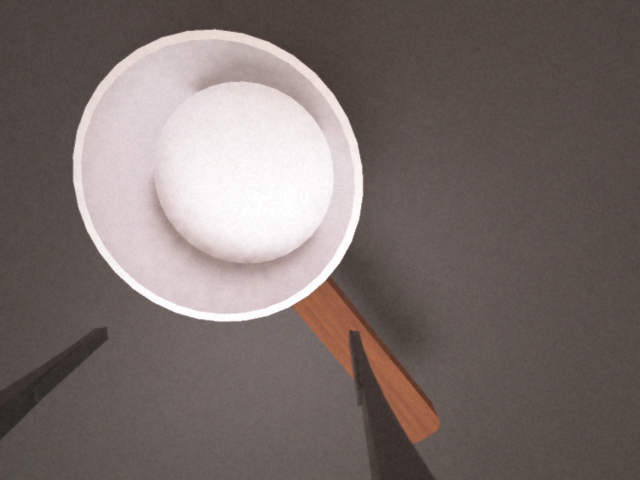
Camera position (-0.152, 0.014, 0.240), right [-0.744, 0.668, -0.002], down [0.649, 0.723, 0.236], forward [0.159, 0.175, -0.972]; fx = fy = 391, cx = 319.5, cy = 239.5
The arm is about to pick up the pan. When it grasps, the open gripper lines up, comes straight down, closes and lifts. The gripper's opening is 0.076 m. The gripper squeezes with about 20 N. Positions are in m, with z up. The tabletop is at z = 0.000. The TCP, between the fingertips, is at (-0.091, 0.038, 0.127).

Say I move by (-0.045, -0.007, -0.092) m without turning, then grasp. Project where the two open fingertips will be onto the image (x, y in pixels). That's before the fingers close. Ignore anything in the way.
(246, 188) and (392, 189)

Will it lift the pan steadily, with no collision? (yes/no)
yes
